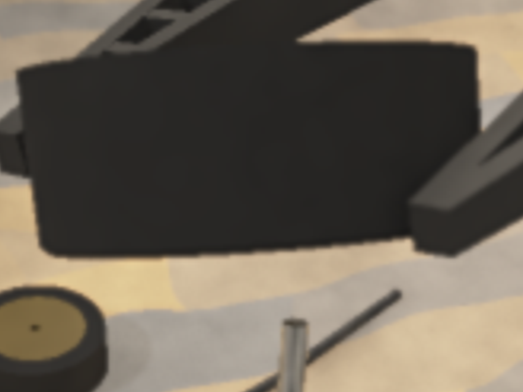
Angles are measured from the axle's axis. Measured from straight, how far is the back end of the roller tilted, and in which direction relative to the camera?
6°, away from the camera
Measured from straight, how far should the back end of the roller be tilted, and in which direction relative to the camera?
6°, toward the camera
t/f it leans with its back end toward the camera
false
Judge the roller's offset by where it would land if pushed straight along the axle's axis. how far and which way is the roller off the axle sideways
3.5 mm left
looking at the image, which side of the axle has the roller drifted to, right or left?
left
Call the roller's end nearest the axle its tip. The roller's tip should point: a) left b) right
a
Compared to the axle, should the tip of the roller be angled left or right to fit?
Left.
